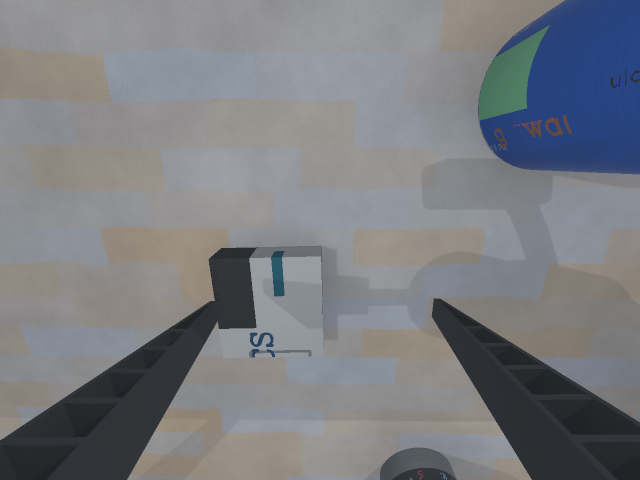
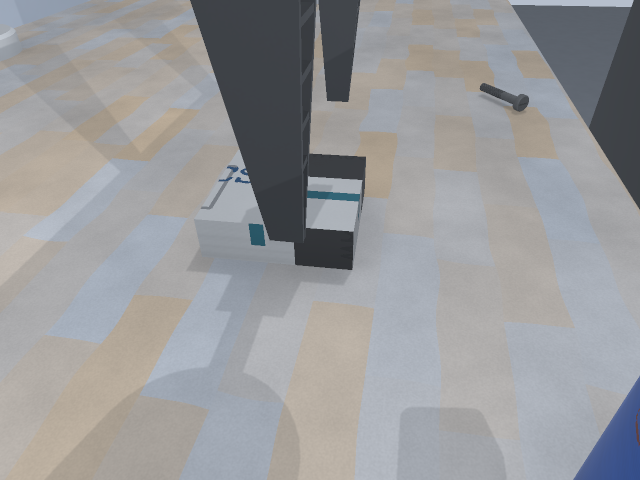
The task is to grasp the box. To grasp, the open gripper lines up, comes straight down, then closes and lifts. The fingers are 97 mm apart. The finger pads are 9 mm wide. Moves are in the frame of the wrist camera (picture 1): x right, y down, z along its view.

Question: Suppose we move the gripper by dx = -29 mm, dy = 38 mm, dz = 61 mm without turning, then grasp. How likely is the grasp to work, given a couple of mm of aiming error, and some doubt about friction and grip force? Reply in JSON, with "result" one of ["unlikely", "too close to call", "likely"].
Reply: {"result": "too close to call"}

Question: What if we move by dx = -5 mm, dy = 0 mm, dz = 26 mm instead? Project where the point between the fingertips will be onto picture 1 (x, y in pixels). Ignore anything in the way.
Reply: (314, 296)

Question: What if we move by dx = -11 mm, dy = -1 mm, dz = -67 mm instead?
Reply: (277, 386)

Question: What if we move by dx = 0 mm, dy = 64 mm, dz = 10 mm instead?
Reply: (324, 436)
